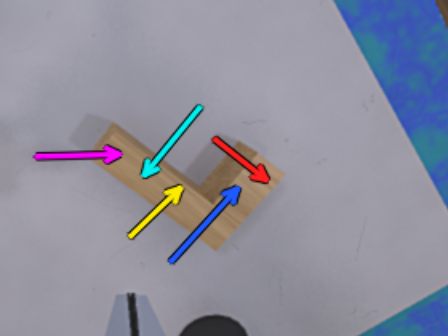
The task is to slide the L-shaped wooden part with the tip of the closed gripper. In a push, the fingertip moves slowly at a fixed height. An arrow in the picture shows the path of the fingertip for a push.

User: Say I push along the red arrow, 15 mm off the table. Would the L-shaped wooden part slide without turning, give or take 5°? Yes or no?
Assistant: No
